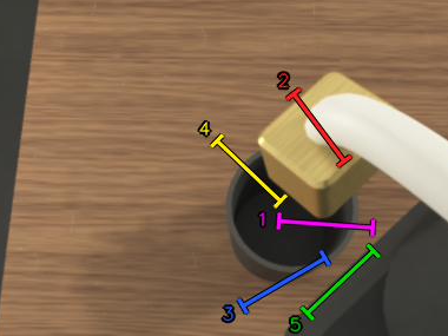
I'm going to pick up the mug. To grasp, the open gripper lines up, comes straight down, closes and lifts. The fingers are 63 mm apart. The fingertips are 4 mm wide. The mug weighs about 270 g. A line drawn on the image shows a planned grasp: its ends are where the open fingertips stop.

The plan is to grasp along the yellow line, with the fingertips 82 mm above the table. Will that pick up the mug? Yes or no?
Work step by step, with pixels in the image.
Open fingertips: (217, 140) and (280, 201)
Way in: clear.
The fingers overlap it by 22 mm from their tips.
Width at the pads: 3 mm
Once gripped, the pads press on it head-on.
Weight: about 270 g
Center of mass: (289, 219), 42 mm horizontally from the middle of where it's gripped
The pads can hold that.
Answer: Yes
